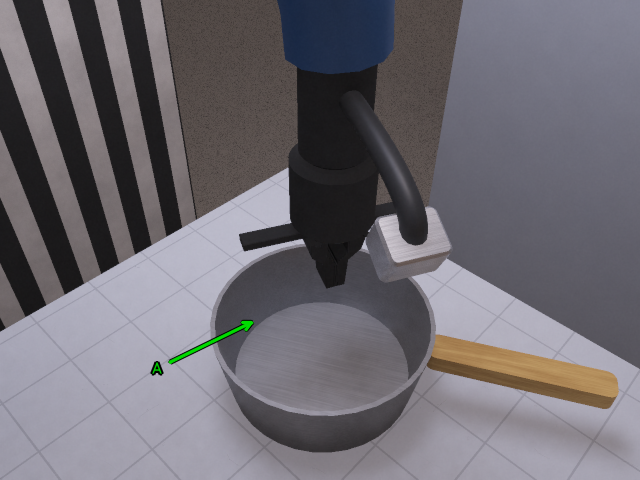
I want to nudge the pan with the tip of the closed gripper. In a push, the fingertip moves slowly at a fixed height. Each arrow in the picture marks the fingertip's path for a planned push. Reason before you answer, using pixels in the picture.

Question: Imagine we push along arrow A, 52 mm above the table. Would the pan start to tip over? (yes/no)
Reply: Center of mass: (330, 353)
Path: (170, 362) to (251, 322)
The push is 52 mm up, and the edge of the base is 67 mm past the center of mass.
Tipping takes table friction over about 1.3, and most tables have less.
Answer: no
